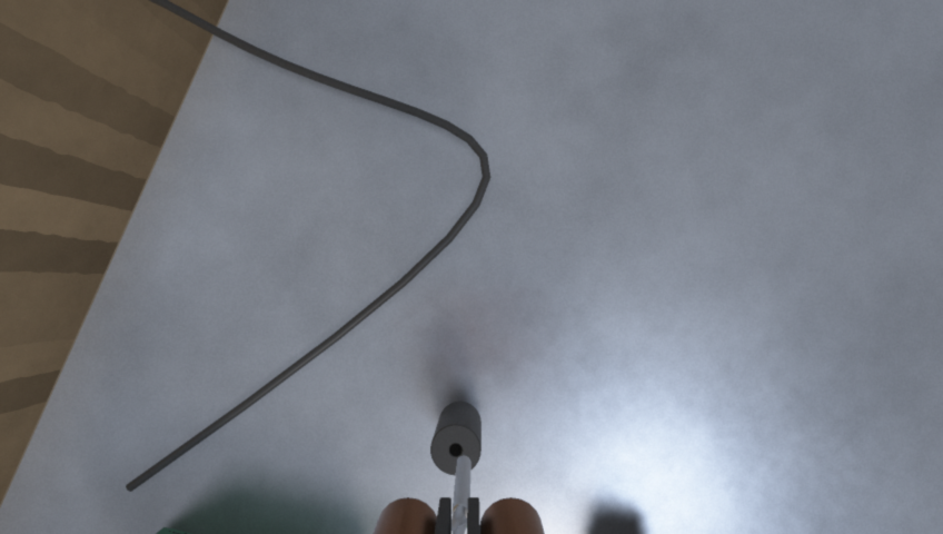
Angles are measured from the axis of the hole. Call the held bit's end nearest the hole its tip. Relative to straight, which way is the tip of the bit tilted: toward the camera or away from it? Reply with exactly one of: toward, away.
toward
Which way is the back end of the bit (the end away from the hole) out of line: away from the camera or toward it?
Away from the camera
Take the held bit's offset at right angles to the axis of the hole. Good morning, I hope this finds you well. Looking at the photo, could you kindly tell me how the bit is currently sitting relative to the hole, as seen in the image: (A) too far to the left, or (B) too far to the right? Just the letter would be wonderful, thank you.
B
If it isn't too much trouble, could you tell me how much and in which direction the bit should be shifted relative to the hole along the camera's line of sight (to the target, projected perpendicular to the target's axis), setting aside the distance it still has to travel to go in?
4 mm away from the camera
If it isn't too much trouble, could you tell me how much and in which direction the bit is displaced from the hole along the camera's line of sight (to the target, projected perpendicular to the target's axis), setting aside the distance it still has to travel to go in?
4 mm toward the camera
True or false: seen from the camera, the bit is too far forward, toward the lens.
True
